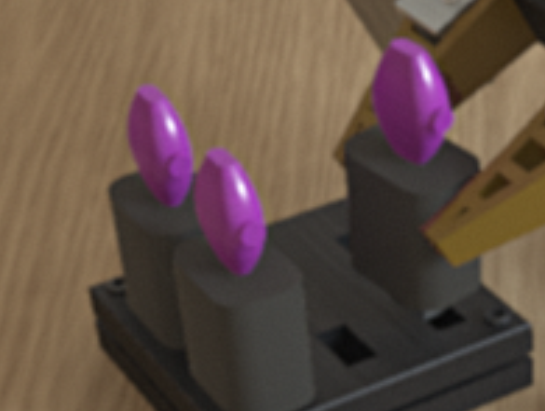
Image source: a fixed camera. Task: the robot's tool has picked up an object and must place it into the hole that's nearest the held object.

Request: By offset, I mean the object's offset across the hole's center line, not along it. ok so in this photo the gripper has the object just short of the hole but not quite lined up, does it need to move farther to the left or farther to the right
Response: farther to the right
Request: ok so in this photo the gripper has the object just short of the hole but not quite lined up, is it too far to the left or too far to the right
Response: too far to the left
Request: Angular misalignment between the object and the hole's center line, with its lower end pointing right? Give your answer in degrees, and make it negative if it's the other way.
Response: -1
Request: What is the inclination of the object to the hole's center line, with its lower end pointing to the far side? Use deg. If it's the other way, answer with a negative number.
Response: +2
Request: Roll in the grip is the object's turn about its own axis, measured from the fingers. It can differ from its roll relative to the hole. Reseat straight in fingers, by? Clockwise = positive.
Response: +10°
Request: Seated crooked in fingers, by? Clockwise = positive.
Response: -10°
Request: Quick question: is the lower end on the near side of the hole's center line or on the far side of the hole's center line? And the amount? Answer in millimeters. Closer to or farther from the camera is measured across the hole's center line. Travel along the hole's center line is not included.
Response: 2.2 mm to the near side
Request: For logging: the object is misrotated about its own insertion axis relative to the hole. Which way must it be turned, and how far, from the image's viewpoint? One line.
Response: clockwise 10 degrees
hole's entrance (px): (435, 310)
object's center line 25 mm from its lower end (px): (413, 207)
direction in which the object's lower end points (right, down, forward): [0.00, 0.74, 0.67]
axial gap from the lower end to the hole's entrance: 3.1 mm
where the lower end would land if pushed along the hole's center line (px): (417, 317)
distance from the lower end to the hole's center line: 4.5 mm
